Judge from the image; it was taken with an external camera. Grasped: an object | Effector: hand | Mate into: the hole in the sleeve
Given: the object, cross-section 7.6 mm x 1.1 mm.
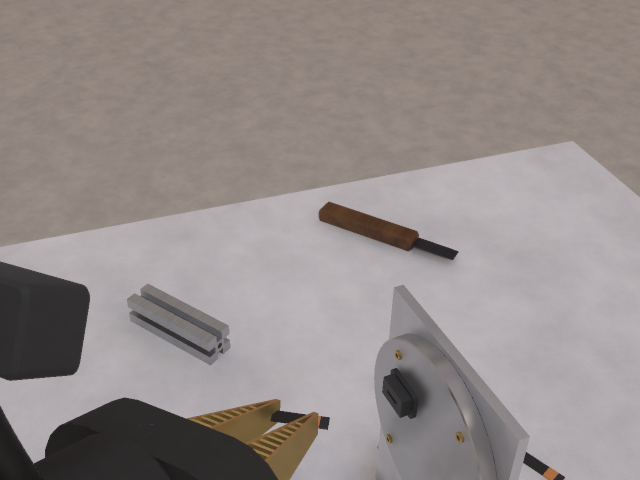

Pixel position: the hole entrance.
[391, 397]
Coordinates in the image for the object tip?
[328, 423]
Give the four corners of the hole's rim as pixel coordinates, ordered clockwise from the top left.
[387, 389], [396, 402], [395, 404], [387, 392]
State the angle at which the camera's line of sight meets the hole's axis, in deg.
68°
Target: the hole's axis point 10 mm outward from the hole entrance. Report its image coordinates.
[371, 404]
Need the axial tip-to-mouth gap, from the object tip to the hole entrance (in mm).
31.1 mm
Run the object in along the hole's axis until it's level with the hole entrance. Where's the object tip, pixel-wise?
[390, 401]
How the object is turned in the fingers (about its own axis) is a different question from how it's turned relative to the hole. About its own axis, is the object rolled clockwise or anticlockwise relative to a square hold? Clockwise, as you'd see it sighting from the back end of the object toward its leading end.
Clockwise
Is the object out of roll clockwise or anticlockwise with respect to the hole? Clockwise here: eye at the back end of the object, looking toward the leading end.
Anticlockwise
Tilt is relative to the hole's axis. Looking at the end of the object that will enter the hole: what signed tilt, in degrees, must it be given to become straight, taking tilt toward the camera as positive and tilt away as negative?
-20°
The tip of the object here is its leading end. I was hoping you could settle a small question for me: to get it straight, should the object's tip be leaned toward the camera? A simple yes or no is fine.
No
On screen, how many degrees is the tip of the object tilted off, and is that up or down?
27°, down
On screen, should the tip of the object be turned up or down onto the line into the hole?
up
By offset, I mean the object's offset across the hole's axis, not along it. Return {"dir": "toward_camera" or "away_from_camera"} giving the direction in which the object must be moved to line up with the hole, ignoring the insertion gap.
{"dir": "toward_camera"}
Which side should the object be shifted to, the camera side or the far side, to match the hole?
The camera side, 2.7 mm.
